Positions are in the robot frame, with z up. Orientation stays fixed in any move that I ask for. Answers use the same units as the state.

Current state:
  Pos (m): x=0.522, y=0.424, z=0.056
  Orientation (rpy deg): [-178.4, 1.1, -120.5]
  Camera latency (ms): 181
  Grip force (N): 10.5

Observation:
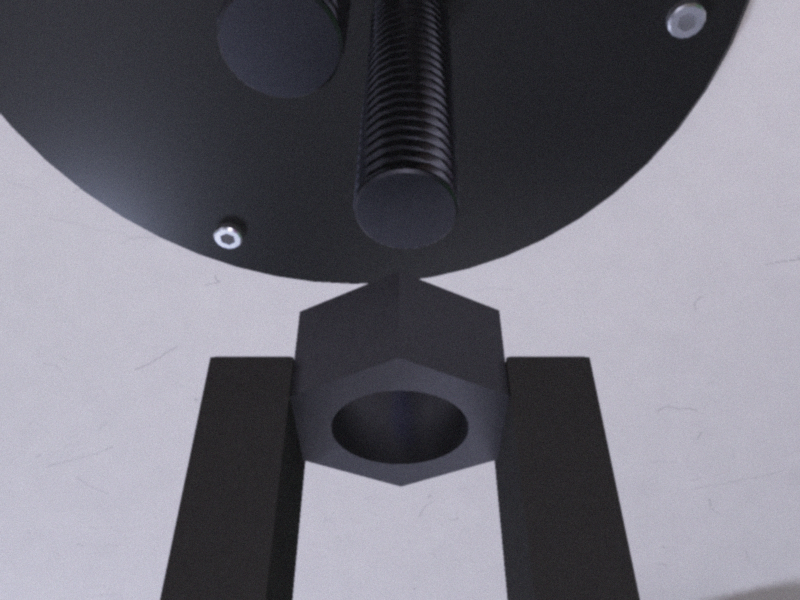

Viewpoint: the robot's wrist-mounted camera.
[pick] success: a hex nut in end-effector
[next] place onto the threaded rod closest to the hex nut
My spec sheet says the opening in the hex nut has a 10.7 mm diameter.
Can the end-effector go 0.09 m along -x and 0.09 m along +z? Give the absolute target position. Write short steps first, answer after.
Now at x=0.522, y=0.424, z=0.056
Move by x=-0.090, y=0.000, z=0.090
x: 0.522 - 0.090 = 0.432
y: 0.424 + 0.000 = 0.424
z: 0.056 + 0.090 = 0.146
So: x=0.432, y=0.424, z=0.146

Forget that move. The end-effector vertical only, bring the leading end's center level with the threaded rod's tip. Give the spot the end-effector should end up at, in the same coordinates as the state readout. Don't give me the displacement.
x=0.522, y=0.424, z=0.044
